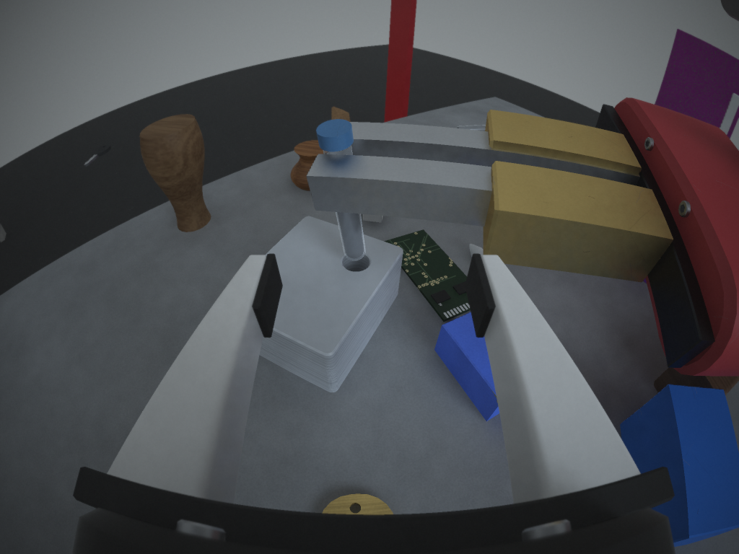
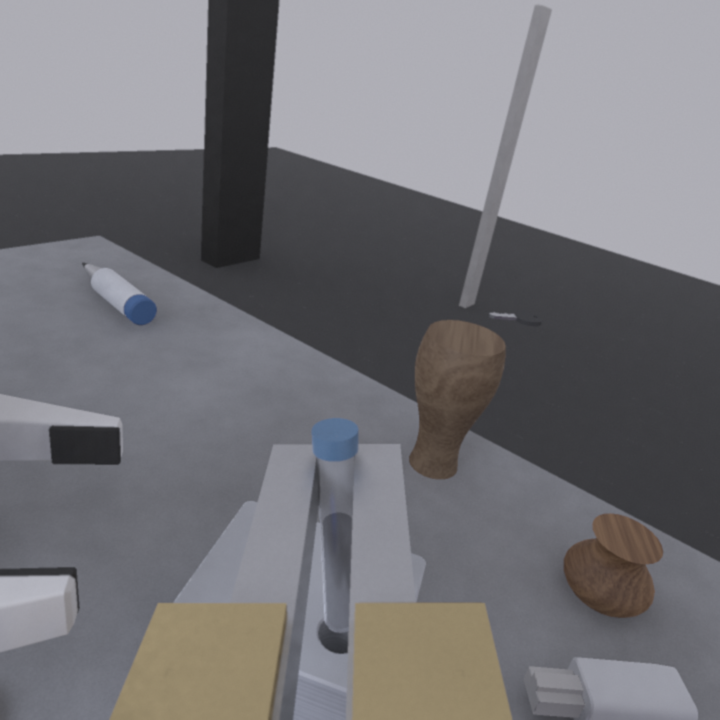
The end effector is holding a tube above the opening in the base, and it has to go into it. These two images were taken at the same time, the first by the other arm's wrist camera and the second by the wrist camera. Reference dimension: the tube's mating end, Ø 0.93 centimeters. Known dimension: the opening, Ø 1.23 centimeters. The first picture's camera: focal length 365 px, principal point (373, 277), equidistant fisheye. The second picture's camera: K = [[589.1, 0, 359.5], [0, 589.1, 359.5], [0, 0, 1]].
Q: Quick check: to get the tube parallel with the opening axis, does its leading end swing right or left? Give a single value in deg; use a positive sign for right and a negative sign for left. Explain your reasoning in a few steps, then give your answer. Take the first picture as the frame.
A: Leading end at (355, 253)
50 mm back along its center line: (338, 157)
If it were straight, that would be at (355, 146)
The difference has a component of 16.5 px left
At about 2.95 px/mm, that's 16.5 / 2.95 = 5.6 mm
Its top leans asin(5.6 / 50) = 6° that way, so its leading end points right
So: -6
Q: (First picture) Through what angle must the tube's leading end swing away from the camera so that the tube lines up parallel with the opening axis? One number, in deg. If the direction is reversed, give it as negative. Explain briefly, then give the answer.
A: If it were straight, the tube would be seen about 48° from end-on
It's seen about 40° from end-on
Its top leans 48 - 40 = 8° toward the camera, so its leading end points away from the camera
So: -8
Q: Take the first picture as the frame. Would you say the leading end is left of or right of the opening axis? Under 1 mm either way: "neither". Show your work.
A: Leading end at (355, 253), opening at (356, 260)
Gap along the axis ≈ 4.7 mm
Pushed straight in, it lands at (355, 261)
Its miss has a component of 1.0 px left
Scale that way ≈ 2.28 px/mm
Offset = 1.0 / 2.28 = 0.4 mm
So: neither
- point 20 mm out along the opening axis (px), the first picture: (356, 224)
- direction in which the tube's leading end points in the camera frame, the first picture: [0.07, 0.59, 0.81]
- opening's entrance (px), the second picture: (339, 632)
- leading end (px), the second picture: (341, 620)
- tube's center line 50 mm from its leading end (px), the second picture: (336, 471)
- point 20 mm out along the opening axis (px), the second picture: (349, 583)
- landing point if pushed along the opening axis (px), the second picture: (338, 631)
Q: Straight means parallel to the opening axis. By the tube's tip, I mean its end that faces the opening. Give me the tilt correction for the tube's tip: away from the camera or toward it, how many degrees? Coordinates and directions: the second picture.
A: Away from the camera, 3°
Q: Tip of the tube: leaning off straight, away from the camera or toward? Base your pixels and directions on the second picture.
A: Toward
